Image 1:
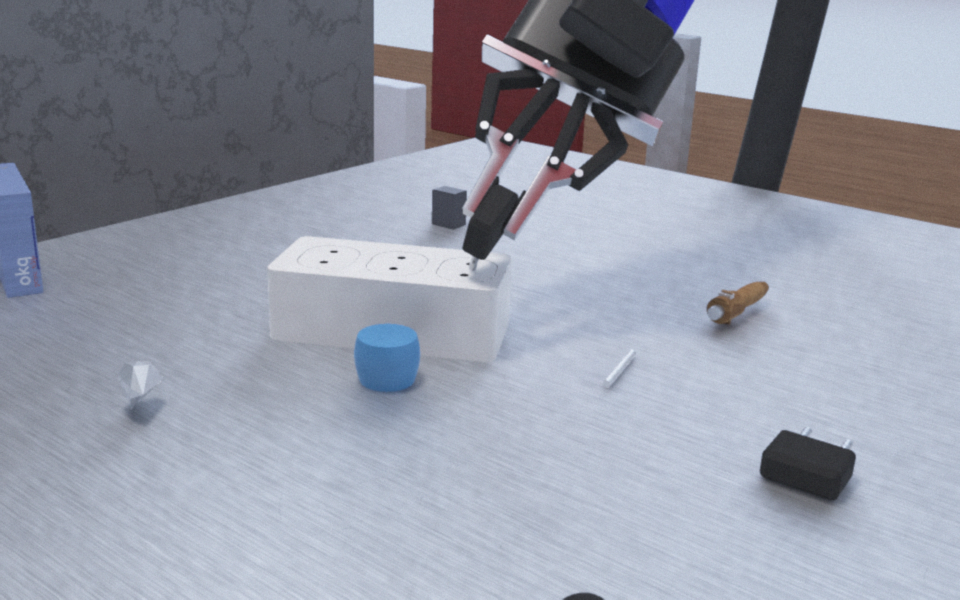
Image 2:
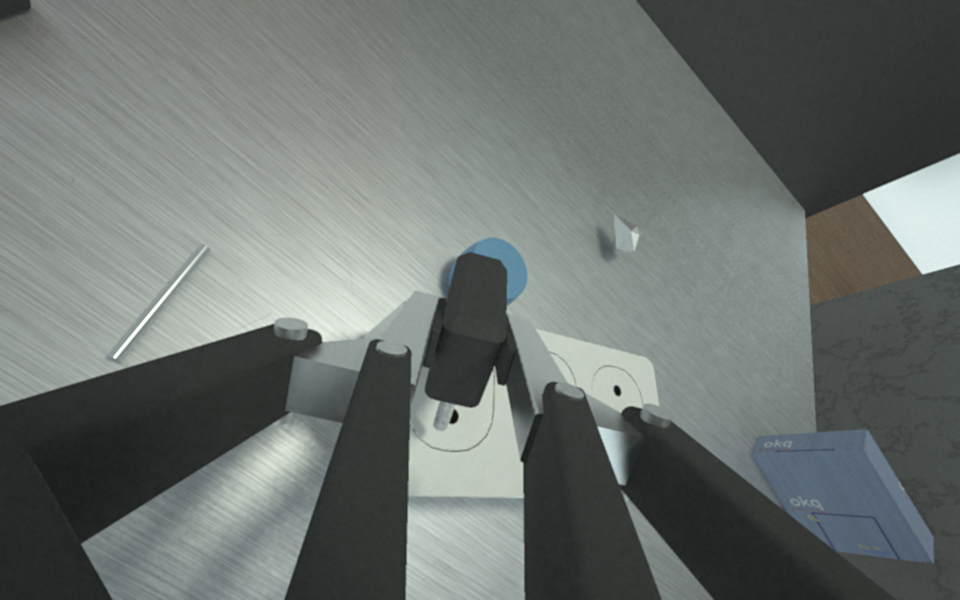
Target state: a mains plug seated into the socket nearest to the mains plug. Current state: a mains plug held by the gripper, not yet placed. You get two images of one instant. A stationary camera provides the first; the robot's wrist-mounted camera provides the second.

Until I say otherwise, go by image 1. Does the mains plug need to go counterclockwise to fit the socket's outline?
Yes

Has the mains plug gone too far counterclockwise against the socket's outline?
No

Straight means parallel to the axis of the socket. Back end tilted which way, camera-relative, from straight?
Toward the camera.

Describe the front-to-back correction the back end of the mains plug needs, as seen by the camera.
Leaning away from the camera

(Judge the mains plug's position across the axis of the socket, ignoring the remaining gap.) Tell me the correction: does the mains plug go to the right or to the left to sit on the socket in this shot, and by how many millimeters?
To the left, 7 millimeters

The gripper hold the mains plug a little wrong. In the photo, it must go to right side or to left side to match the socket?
Left side

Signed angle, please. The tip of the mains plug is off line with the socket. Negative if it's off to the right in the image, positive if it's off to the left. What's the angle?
9°

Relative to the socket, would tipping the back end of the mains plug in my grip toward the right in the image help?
No

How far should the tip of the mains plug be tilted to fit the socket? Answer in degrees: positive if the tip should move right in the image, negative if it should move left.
+9°

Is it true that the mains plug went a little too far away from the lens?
Yes

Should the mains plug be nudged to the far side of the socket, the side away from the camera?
No
